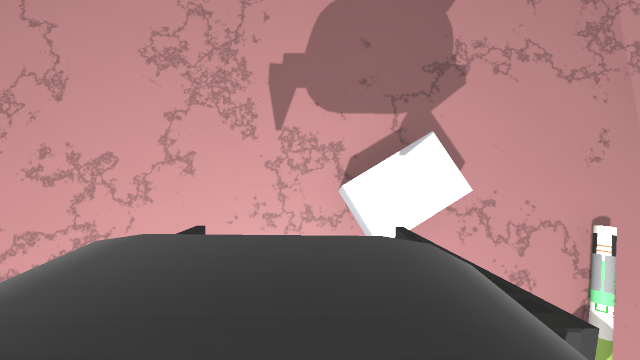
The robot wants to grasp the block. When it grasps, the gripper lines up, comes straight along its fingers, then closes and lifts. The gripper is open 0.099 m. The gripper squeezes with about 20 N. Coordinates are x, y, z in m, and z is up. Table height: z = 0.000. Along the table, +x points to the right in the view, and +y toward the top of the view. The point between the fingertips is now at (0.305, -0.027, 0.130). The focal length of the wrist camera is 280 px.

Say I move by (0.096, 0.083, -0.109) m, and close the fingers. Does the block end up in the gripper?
No.

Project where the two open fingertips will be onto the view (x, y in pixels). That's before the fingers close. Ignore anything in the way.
(358, 135) and (463, 136)
